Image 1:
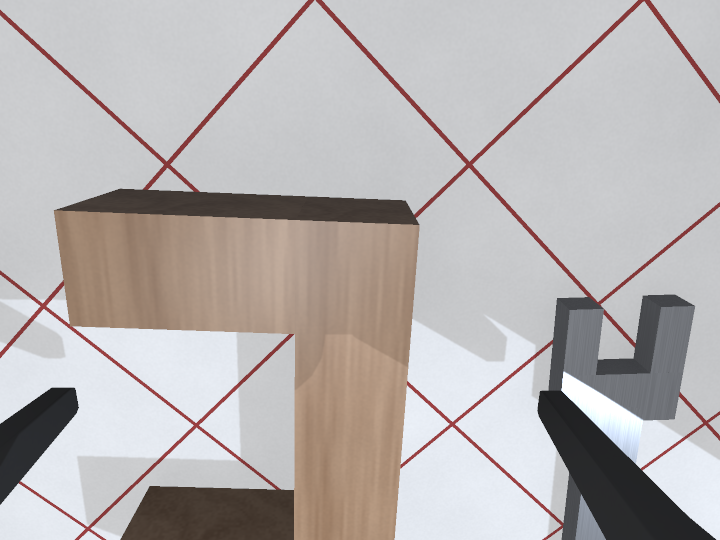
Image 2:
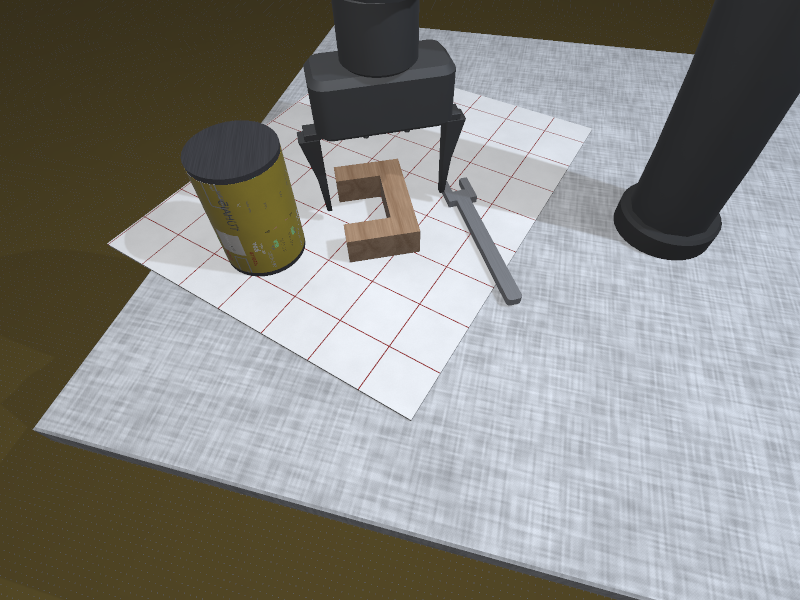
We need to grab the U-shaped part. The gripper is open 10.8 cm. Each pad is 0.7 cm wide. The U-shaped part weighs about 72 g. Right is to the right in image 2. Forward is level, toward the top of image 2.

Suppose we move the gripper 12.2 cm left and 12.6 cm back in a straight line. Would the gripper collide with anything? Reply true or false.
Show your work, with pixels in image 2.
Path of the gripper's tip: [386, 199] to [236, 304]
Height above the table: 1.4 cm to 1.4 cm
After 1.8 cm, a finger hits the can at [281, 152].
Answer: true
